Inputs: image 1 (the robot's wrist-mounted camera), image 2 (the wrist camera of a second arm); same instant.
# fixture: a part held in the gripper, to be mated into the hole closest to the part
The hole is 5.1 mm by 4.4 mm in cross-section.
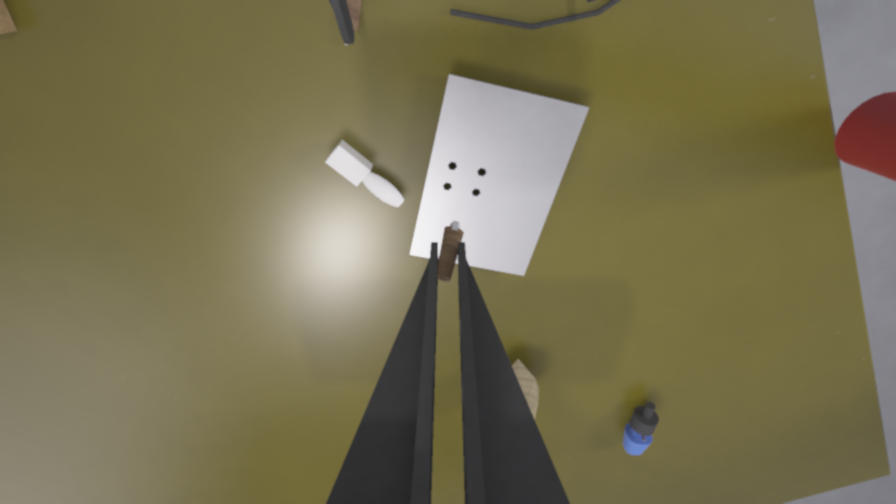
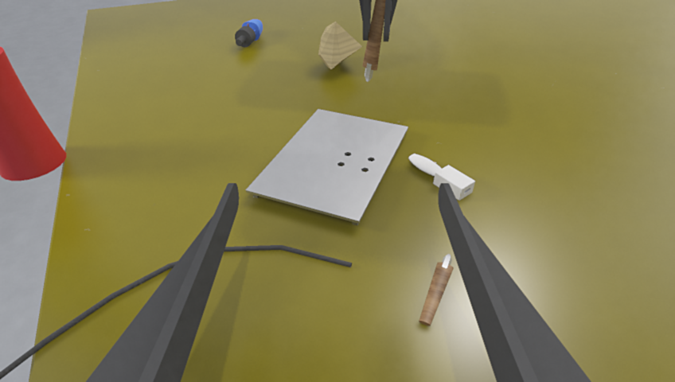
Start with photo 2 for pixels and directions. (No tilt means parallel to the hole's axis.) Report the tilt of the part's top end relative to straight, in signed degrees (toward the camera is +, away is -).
+4°
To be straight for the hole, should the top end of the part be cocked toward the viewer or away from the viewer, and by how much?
Away from the viewer, 4°
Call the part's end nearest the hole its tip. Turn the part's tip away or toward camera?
toward
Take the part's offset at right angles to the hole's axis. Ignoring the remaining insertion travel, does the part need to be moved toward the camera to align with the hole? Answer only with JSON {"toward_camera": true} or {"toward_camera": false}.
{"toward_camera": true}
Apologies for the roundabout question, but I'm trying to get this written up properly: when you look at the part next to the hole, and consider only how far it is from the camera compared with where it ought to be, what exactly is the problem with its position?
It's too far from the camera
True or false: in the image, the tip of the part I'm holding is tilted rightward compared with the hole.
False
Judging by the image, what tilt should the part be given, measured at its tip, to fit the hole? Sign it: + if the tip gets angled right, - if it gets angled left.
6°
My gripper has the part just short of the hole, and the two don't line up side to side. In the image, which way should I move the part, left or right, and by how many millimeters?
Right, 1.0 mm
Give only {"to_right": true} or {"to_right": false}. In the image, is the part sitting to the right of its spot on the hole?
{"to_right": false}
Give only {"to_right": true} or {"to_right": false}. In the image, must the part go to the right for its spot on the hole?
{"to_right": true}
